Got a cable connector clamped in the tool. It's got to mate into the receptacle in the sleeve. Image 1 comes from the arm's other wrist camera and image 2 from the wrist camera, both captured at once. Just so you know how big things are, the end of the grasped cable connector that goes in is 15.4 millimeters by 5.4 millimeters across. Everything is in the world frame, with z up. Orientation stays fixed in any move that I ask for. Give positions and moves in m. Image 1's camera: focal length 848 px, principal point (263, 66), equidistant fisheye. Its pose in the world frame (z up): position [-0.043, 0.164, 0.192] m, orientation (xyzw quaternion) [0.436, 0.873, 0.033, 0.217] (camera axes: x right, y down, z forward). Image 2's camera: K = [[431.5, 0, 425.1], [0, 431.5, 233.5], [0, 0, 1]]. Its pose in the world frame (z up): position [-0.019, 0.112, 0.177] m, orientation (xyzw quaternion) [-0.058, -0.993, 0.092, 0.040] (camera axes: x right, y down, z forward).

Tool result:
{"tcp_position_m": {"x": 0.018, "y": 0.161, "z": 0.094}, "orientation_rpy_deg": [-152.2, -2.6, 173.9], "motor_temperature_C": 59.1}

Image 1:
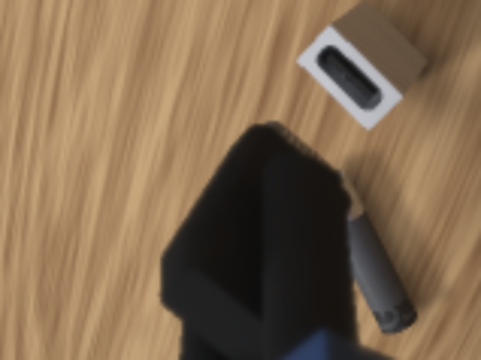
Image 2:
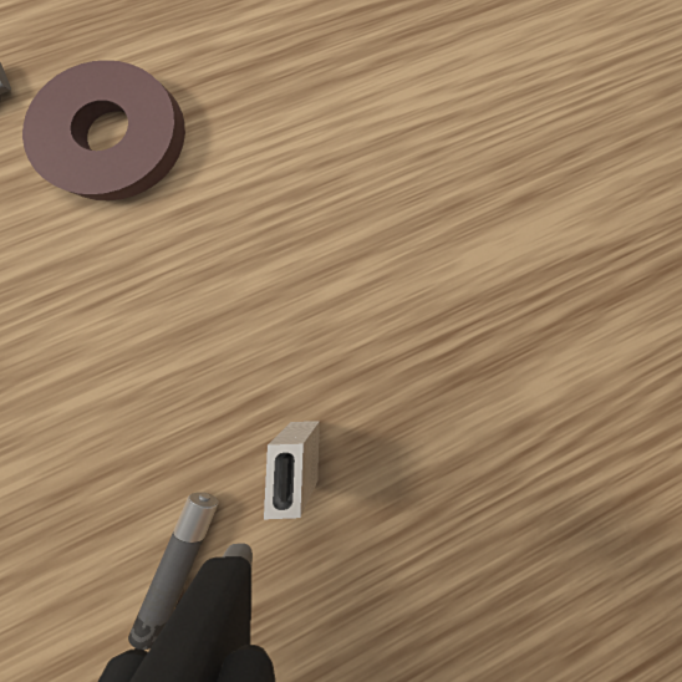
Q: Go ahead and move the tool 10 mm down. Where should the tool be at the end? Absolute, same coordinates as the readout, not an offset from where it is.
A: {"x": 0.018, "y": 0.161, "z": 0.084}

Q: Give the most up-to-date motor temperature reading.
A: 59.1 C

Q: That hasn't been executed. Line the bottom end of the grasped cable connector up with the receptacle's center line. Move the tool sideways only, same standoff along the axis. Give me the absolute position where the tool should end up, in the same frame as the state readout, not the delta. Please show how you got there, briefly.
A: Now at {"x": 0.018, "y": 0.161, "z": 0.094}
Move by {"x": 0.002, "y": -0.004, "z": 0.000}
x: 0.018 + 0.002 = 0.020
y: 0.161 - 0.004 = 0.157
z: 0.094 + 0.000 = 0.094
So: {"x": 0.020, "y": 0.157, "z": 0.094}
